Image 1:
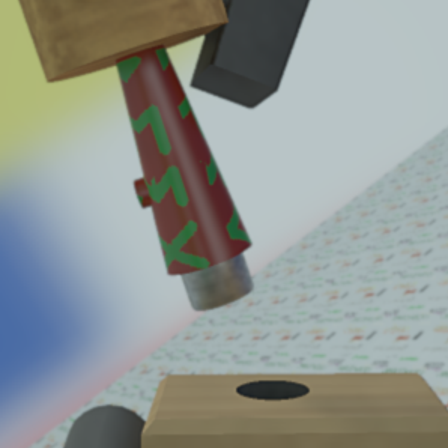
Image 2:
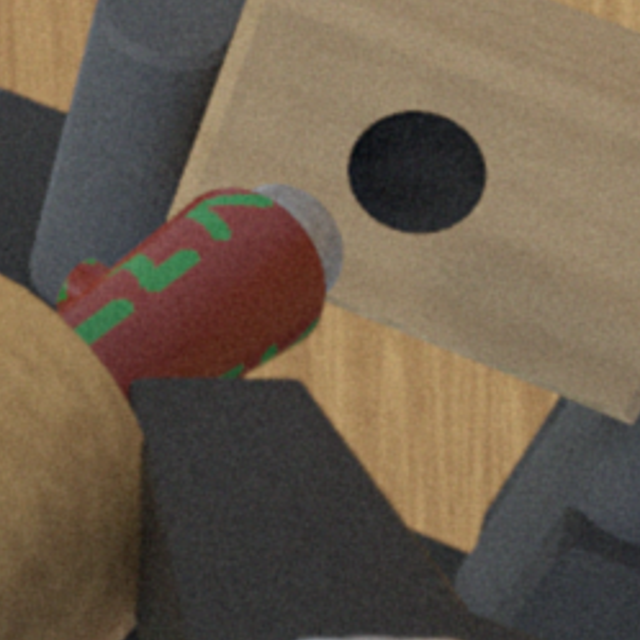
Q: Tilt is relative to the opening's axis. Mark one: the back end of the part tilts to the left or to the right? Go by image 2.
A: left
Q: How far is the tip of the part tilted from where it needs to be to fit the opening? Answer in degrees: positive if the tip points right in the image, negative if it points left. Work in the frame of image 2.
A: +19°
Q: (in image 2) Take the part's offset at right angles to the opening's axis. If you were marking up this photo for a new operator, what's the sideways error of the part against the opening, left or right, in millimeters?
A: Left, 6.3 mm
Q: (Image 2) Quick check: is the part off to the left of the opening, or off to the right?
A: It's off to the left.
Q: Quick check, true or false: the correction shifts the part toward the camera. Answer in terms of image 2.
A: True
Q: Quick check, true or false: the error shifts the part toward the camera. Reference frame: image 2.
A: False
